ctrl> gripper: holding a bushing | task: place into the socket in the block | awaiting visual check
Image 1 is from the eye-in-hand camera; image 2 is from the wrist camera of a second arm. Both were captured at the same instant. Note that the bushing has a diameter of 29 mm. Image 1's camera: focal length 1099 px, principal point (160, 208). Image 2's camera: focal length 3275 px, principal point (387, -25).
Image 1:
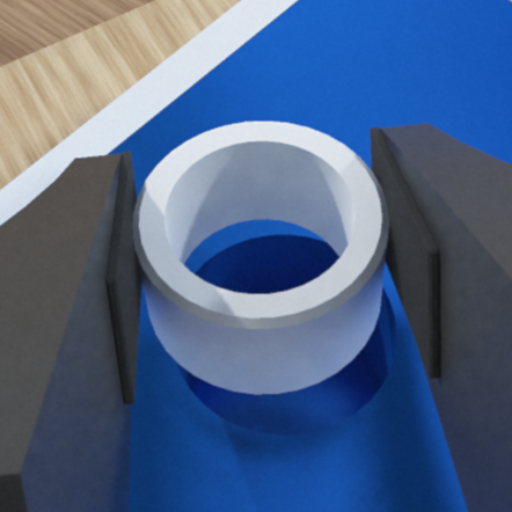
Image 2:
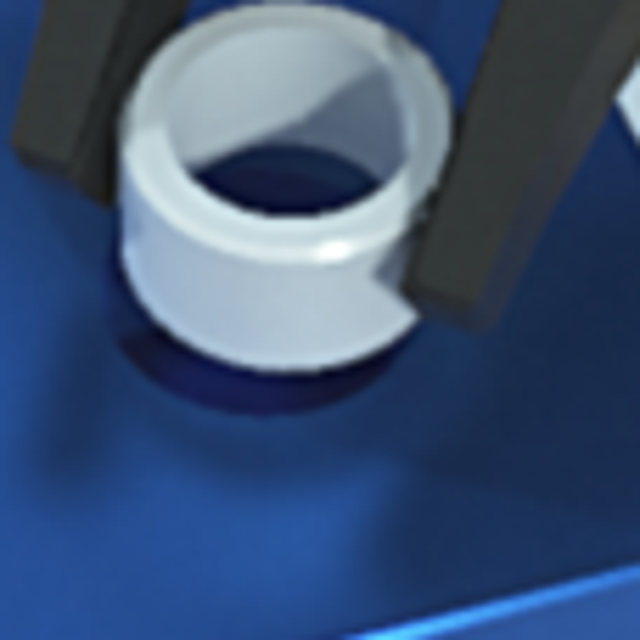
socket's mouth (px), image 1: (282, 329)
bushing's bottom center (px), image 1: (262, 288)
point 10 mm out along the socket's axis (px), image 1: (282, 291)
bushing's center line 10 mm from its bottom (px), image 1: (260, 243)
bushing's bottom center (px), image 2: (285, 235)
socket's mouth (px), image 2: (260, 288)
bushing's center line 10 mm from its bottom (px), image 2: (288, 164)
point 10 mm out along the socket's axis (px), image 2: (265, 217)
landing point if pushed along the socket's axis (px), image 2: (280, 303)
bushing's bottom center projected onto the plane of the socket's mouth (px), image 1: (264, 324)

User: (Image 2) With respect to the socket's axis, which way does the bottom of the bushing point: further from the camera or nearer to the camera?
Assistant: further

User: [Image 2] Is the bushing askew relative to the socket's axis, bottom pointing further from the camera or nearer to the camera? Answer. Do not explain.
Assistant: further

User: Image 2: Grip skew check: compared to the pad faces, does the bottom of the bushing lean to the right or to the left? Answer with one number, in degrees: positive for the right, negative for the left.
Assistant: 0

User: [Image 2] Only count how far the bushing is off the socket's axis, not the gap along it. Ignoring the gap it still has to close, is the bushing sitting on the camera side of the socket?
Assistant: Yes

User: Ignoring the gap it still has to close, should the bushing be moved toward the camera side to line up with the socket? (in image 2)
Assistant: No
